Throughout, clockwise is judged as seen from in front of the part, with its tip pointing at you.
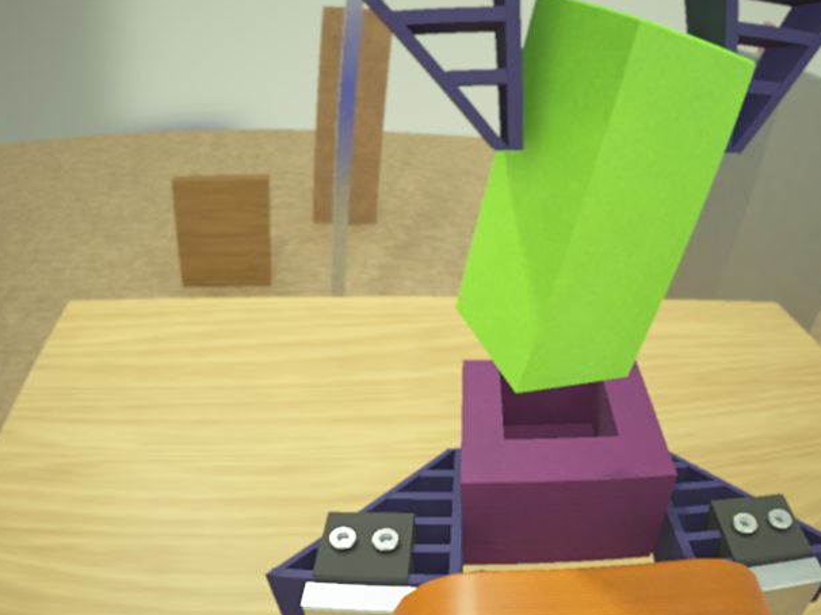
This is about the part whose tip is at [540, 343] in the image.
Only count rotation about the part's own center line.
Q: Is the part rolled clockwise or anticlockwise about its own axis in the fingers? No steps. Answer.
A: clockwise
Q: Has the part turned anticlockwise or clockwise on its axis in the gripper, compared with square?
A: clockwise
